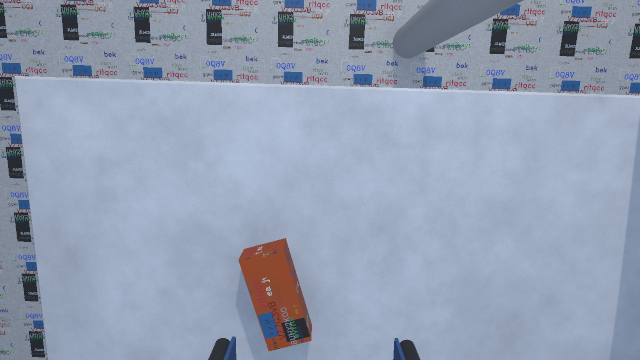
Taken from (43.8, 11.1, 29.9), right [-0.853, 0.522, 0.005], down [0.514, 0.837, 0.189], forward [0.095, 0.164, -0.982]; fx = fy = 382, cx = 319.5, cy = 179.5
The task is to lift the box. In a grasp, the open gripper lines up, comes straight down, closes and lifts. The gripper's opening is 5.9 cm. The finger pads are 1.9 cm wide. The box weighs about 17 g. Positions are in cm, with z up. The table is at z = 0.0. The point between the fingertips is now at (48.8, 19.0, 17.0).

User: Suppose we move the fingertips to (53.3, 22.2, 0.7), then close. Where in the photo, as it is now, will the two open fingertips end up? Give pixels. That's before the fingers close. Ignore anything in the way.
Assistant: (253, 285) and (325, 286)

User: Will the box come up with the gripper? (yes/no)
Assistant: no
